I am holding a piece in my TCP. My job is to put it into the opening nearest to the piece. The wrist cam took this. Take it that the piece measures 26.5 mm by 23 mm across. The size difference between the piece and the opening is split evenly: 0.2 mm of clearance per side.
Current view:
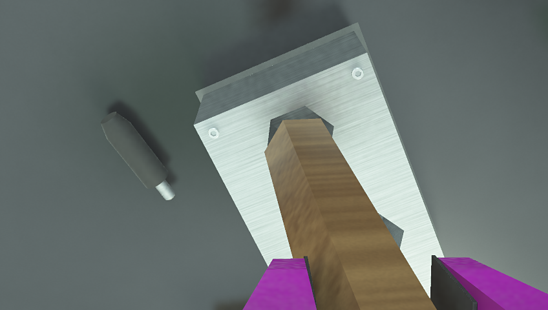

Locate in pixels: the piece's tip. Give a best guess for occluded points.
(301, 149)
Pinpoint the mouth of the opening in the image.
(299, 139)
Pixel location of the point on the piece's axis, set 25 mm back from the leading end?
(313, 176)
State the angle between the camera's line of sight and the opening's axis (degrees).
23
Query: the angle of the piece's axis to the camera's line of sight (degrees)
23
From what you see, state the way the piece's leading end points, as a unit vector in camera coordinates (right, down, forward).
[-0.11, -0.36, 0.93]
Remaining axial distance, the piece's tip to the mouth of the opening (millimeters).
8.4 mm
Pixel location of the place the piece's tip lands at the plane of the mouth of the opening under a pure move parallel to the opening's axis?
(299, 139)
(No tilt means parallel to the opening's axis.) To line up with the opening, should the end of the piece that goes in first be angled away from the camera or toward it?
toward
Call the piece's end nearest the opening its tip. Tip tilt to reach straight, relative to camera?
2° toward the camera.
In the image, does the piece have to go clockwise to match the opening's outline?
No.
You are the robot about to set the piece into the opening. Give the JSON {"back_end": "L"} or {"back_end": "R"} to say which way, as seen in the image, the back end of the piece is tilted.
{"back_end": "R"}
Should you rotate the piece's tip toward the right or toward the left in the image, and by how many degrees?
Toward the right, 6°
